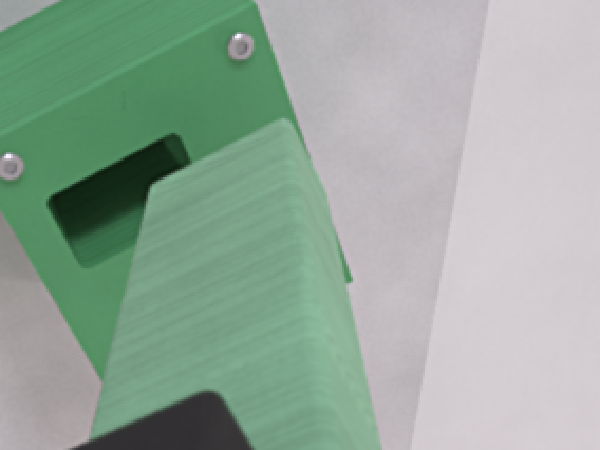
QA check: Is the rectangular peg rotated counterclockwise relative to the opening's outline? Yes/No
Yes
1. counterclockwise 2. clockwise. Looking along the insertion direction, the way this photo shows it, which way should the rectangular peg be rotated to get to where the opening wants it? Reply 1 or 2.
2
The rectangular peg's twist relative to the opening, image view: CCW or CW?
CCW
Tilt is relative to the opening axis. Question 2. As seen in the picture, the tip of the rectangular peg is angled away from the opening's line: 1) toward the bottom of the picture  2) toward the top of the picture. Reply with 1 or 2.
1
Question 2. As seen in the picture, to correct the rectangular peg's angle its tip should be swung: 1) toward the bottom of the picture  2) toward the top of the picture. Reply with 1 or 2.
2
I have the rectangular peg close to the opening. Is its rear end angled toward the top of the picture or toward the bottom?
Top
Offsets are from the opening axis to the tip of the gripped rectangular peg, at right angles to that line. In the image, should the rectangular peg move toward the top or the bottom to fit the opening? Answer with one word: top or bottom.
bottom
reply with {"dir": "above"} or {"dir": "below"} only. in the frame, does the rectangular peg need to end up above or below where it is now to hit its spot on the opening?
{"dir": "below"}
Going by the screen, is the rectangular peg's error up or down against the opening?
The error is up on the screen.
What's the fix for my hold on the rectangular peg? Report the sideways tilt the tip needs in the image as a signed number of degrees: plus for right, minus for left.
-19°
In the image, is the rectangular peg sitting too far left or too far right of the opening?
Right
